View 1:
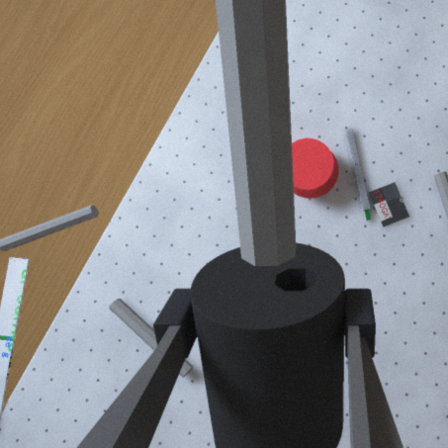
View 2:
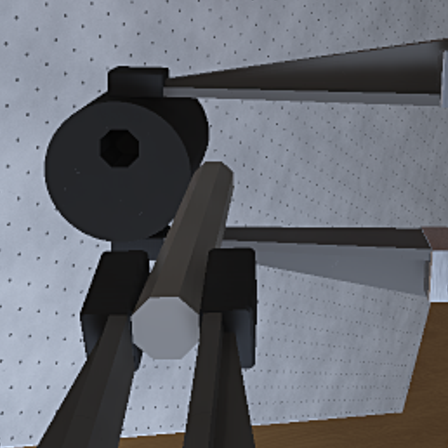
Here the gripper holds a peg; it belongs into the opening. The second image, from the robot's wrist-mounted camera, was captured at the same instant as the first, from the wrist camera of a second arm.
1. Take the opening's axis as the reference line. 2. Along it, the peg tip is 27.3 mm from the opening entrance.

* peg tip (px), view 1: (269, 251)
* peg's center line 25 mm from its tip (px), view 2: (204, 209)
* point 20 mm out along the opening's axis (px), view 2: (103, 165)
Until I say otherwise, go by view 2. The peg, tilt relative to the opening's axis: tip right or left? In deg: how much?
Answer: 0°
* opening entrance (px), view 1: (295, 279)
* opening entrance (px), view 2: (119, 148)
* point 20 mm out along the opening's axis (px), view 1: (292, 217)
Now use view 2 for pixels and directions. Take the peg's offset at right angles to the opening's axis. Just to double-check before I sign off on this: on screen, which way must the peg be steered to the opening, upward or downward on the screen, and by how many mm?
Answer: Upward, 2.4 mm
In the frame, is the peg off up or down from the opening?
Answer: down
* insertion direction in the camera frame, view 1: [0.00, 0.92, 0.40]
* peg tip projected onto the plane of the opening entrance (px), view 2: (222, 155)
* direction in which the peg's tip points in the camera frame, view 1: [0.00, 0.92, 0.40]
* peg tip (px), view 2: (214, 180)
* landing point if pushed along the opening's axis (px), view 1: (276, 357)
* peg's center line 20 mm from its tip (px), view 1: (262, 155)
